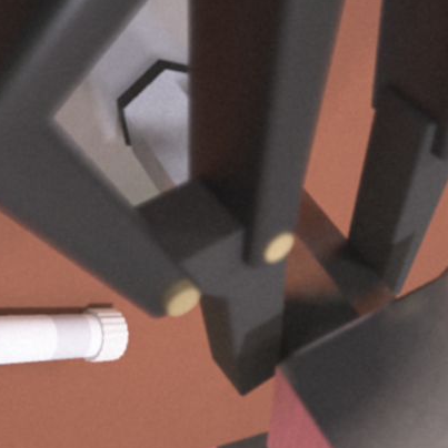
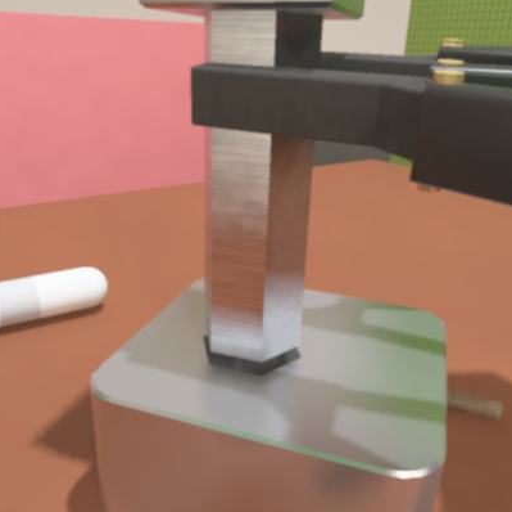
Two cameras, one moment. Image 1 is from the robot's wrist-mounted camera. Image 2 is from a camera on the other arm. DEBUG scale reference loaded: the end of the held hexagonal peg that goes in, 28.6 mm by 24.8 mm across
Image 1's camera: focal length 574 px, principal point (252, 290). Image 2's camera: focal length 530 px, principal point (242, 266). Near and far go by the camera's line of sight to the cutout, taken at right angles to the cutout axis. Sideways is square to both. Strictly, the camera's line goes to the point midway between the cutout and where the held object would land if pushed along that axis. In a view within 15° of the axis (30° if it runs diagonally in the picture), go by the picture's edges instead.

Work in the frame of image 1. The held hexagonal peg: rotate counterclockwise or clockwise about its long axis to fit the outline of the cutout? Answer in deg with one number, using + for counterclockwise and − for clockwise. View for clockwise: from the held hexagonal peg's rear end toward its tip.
0
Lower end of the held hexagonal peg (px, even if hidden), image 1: (170, 114)
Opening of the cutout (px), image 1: (165, 107)
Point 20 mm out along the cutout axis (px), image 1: (200, 153)
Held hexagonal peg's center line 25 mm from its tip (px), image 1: (214, 174)
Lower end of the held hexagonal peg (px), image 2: (251, 337)
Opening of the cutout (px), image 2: (250, 346)
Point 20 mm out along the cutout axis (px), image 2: (252, 282)
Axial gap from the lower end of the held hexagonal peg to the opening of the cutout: 0.003 m
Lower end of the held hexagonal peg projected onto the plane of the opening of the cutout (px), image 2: (250, 346)
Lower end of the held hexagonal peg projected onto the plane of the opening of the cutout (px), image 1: (165, 108)

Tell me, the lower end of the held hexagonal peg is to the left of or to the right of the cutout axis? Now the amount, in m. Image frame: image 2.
0.000 m
